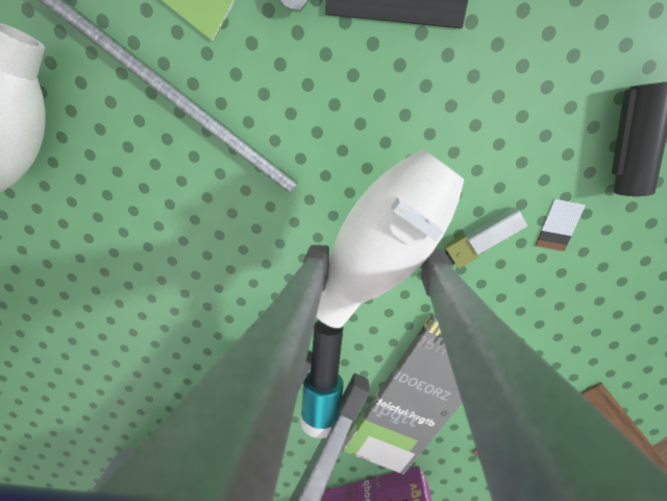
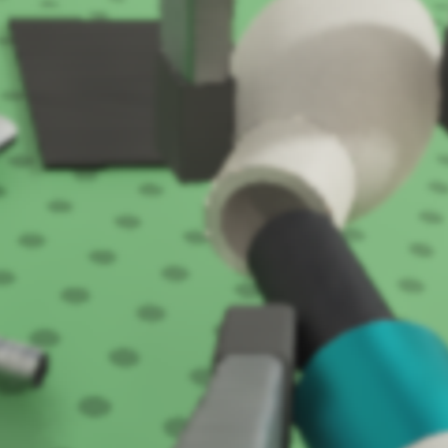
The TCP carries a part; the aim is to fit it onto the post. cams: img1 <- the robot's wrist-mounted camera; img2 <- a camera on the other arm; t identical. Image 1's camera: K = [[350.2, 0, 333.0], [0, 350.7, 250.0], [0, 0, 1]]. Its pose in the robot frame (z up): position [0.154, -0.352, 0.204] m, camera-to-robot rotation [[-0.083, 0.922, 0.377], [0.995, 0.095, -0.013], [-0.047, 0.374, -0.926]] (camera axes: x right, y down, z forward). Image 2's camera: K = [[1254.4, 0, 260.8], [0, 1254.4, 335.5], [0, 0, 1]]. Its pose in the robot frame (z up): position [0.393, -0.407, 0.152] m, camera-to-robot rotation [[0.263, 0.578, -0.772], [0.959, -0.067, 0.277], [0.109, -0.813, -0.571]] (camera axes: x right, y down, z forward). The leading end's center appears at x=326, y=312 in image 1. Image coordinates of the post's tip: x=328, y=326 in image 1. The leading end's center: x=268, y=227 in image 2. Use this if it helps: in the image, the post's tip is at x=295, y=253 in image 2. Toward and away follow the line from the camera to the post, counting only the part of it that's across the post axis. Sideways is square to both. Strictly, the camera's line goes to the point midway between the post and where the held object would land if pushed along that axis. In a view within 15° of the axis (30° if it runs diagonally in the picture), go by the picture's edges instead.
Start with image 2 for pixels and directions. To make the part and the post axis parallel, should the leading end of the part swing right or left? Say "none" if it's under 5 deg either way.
right

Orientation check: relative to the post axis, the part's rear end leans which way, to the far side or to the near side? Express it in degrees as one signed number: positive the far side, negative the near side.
14.6

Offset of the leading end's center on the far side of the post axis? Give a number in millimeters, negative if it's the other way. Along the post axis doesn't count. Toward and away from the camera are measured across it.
-1

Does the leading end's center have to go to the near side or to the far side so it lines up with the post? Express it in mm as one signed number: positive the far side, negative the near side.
1

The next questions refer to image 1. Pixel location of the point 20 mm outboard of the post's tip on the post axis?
x=332, y=289

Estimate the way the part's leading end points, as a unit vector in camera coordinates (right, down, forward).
[-0.56, 0.76, 0.34]

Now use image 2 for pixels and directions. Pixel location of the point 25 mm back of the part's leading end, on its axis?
x=304, y=153

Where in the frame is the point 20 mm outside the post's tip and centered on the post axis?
x=257, y=187

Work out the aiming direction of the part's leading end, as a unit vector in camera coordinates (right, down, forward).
[-0.24, 0.54, -0.81]

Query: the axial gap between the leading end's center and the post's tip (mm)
8 mm

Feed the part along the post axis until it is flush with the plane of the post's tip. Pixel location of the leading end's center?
x=283, y=254

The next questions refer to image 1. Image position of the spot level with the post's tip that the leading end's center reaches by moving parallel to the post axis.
x=325, y=326
